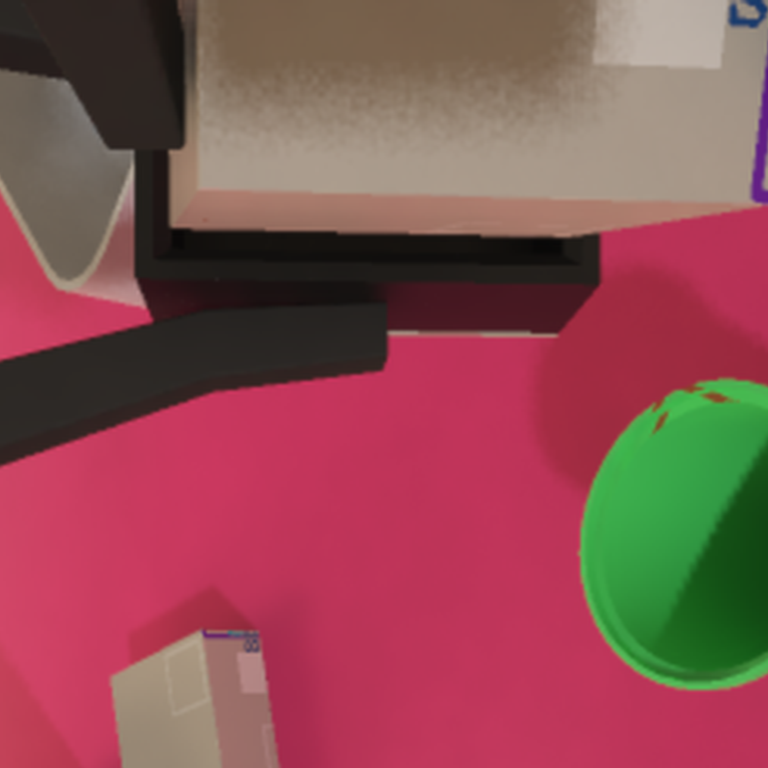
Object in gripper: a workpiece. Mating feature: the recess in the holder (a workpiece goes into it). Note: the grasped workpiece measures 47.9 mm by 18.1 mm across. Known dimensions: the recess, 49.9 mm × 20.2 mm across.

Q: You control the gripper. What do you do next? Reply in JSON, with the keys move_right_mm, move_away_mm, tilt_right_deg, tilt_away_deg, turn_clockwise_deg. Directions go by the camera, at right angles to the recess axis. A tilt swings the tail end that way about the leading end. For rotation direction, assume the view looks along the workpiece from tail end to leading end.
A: {"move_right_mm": -0.5, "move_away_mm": 2.6, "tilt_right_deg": -10, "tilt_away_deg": 14, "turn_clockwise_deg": 1}

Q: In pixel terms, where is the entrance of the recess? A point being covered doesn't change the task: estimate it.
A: (369, 163)

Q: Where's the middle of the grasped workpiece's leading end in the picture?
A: (377, 147)

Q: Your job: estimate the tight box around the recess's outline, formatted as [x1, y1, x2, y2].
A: [169, 76, 571, 249]

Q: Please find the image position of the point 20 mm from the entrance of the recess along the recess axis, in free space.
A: (381, 91)

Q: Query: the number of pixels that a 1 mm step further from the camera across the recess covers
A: 8.3

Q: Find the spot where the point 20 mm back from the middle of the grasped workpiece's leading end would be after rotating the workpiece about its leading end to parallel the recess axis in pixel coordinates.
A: (391, 66)

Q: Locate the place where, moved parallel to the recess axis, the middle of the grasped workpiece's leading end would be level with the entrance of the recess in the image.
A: (370, 185)
